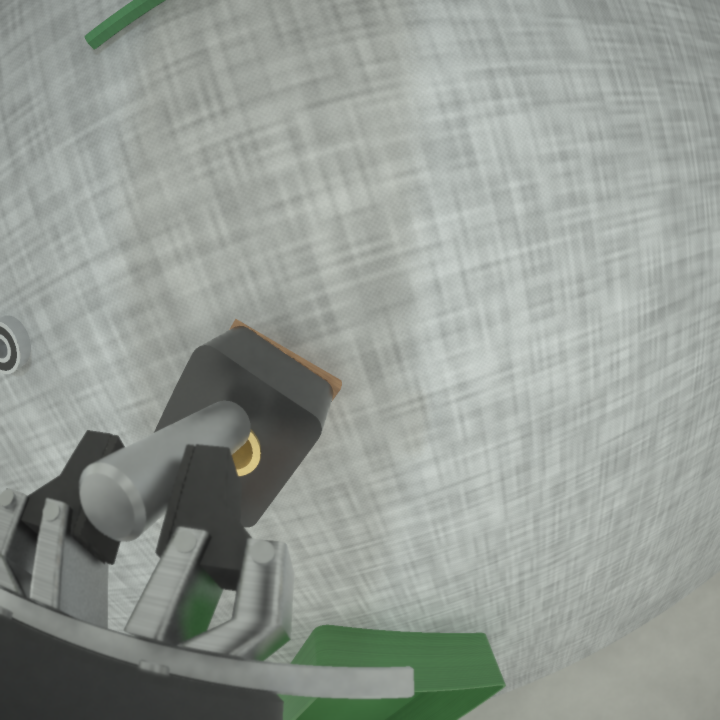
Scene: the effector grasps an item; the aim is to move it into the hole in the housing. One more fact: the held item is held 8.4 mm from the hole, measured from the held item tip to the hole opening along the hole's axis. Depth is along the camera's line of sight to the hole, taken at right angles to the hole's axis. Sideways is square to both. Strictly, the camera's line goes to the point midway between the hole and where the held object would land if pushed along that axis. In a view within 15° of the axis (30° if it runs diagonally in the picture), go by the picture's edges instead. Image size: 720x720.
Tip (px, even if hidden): [228, 424]
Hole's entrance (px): [230, 448]
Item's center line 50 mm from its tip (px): [156, 472]
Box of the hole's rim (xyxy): [208, 427, 252, 469]
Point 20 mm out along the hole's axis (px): [211, 474]
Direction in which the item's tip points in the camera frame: [0.06, -0.09, 0.99]
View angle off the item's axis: 26°
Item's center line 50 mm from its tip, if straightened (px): [164, 503]
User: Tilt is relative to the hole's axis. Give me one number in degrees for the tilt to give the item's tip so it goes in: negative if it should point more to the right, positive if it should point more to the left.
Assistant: +7°
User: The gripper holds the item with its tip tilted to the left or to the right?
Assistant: The tip is tilted to the right.
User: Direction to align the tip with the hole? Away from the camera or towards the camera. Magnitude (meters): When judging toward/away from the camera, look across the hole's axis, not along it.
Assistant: Away, 0.0138 m
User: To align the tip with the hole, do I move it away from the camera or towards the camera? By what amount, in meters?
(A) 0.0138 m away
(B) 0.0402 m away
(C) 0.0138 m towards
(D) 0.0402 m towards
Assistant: A
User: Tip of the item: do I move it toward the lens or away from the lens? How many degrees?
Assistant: Toward the lens, 7°
